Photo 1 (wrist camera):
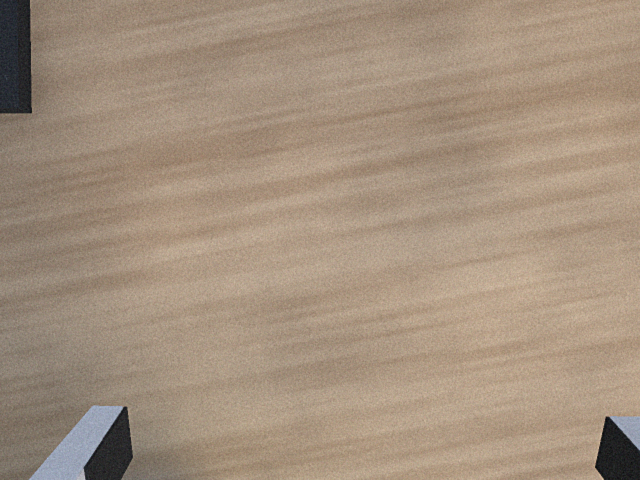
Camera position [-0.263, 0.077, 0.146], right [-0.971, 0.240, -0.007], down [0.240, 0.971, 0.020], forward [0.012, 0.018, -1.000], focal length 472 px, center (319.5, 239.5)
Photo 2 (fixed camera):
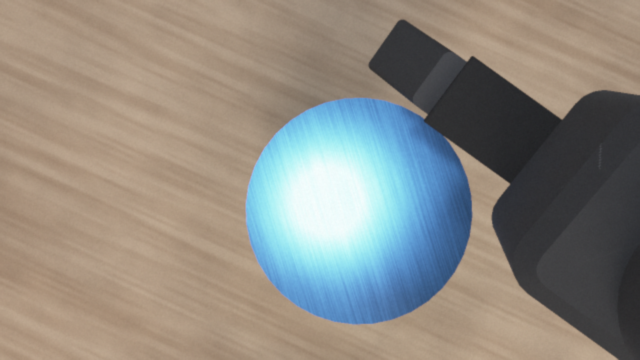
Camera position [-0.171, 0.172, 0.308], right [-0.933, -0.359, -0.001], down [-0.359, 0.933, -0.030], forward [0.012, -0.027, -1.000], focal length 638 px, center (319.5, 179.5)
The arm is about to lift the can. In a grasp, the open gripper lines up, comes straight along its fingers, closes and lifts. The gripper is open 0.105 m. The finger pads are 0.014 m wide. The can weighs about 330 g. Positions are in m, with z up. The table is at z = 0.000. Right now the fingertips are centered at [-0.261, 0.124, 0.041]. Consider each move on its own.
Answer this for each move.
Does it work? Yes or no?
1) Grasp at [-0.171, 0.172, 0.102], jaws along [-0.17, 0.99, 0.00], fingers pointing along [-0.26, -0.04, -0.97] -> Yes
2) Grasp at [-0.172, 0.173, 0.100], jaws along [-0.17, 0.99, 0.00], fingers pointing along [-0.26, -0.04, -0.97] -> Yes
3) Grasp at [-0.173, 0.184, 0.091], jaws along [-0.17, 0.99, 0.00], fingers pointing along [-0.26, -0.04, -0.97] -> Yes
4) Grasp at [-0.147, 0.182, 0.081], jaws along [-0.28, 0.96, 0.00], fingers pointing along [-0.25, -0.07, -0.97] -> No
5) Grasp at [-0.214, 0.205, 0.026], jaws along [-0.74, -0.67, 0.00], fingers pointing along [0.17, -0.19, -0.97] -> No
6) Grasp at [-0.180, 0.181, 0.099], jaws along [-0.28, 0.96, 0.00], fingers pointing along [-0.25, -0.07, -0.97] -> Yes
